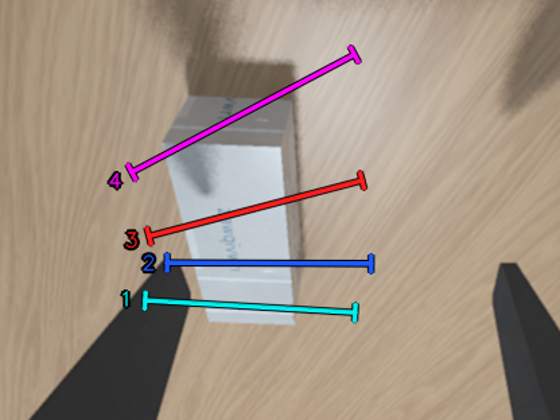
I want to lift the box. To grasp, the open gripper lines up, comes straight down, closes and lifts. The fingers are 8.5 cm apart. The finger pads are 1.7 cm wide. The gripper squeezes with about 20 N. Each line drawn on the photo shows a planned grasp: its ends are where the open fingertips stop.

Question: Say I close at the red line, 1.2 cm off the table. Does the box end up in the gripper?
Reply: Yes.
